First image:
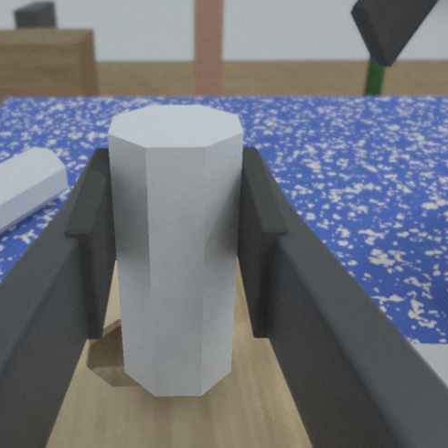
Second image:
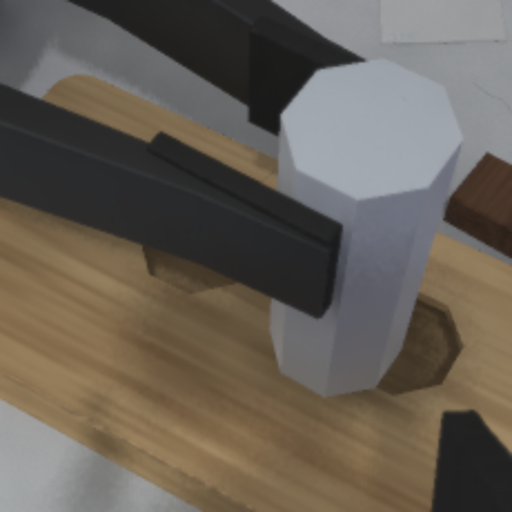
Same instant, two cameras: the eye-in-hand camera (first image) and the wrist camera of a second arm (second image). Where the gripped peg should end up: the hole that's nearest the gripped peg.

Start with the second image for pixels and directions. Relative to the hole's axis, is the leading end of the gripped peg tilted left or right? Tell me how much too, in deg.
0°
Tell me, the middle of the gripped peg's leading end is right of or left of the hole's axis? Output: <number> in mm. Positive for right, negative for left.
-14.7
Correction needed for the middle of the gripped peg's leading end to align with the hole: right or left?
Right
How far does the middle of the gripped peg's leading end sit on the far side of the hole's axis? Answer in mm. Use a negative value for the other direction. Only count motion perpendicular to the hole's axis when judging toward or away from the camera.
-8.5
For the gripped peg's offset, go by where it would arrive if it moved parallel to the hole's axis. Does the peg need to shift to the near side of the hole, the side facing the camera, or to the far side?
far
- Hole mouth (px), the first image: (135, 349)
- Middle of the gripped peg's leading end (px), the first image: (177, 355)
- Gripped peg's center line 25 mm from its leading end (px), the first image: (177, 282)
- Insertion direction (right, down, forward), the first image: [0.01, 0.89, 0.45]
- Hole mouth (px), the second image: (398, 338)
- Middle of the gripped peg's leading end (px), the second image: (334, 339)
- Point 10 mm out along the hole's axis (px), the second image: (404, 316)
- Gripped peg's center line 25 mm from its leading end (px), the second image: (345, 276)
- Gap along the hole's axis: 7.6 mm
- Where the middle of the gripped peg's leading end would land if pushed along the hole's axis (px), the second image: (332, 356)
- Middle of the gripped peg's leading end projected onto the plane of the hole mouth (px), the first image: (177, 375)
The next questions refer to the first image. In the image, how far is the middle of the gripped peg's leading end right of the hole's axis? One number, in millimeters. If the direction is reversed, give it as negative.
12.3
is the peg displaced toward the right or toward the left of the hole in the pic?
toward the right
